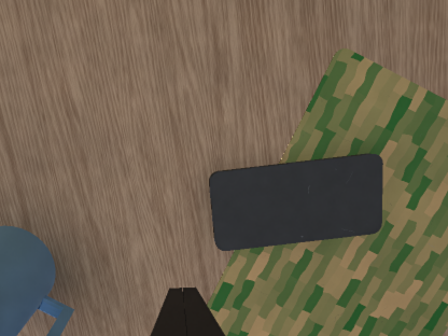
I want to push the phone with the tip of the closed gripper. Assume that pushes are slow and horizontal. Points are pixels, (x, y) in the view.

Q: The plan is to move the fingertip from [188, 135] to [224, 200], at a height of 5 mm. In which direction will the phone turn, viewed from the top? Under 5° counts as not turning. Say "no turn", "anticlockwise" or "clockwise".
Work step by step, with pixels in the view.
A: In the view, it goes mostly down.
The center of mass is at [295, 202].
The push's line passes left of the center of mass.
Pushing down, left of the center of mass, turns it counterclockwise.
Answer: anticlockwise
